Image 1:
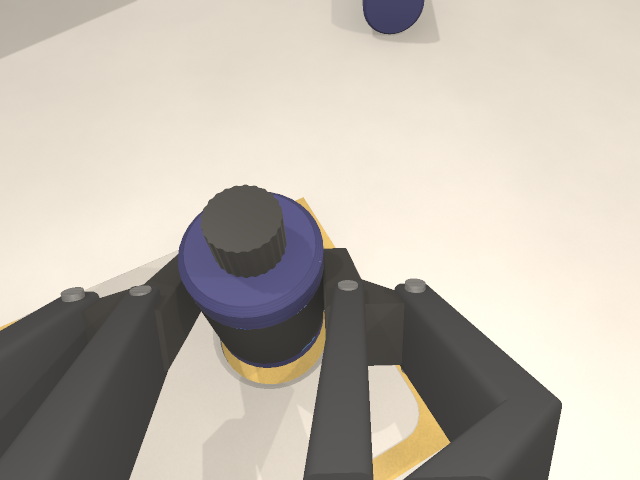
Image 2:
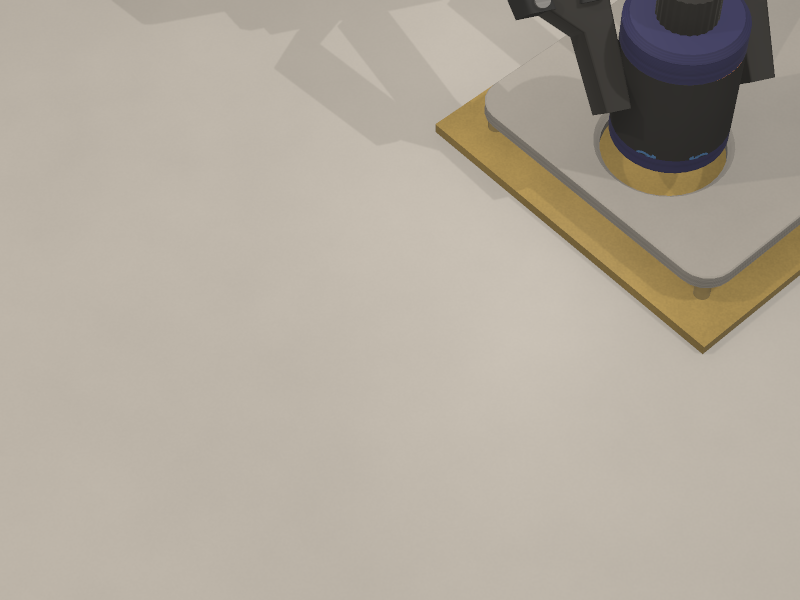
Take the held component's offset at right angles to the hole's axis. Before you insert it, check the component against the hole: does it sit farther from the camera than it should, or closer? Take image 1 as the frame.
Farther
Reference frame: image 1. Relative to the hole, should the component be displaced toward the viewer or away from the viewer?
Toward the viewer
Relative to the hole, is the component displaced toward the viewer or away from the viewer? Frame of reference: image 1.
Away from the viewer
